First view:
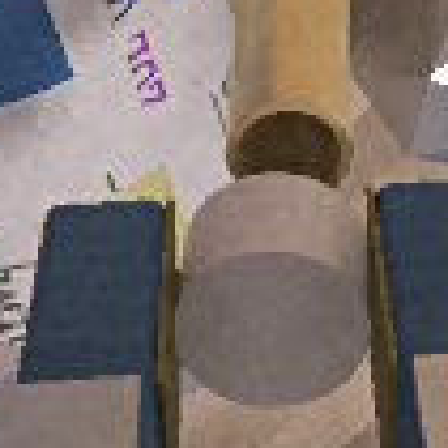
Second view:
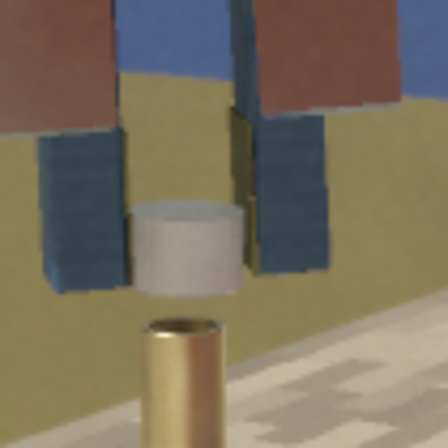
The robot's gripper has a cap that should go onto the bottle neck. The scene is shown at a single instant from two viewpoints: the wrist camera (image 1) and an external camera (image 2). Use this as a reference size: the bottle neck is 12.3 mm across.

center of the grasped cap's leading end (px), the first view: [276, 247]
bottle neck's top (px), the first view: [289, 155]
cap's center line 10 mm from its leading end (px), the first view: [272, 323]
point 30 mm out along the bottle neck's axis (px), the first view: [285, 393]
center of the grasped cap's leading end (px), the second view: [184, 286]
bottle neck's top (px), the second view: [183, 325]
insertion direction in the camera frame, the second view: [0.00, 1.00, -0.01]
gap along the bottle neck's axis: 0.0041 m
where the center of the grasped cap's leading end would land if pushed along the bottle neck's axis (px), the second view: [184, 313]
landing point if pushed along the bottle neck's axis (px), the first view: [277, 219]
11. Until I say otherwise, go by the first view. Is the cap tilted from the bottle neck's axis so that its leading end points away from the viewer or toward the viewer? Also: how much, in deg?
0.1 degrees away
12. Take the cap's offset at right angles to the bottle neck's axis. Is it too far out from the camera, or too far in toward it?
Too far out from the camera, 7.5 mm.
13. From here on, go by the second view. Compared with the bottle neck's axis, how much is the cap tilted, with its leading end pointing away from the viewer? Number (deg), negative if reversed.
-0.1
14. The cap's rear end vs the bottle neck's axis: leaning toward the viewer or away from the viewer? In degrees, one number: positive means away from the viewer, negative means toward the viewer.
0.1
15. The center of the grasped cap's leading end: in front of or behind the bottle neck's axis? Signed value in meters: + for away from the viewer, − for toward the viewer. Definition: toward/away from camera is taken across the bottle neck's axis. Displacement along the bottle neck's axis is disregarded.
0.0075
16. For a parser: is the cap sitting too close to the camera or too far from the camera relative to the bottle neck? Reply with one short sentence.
It is too far from the camera.
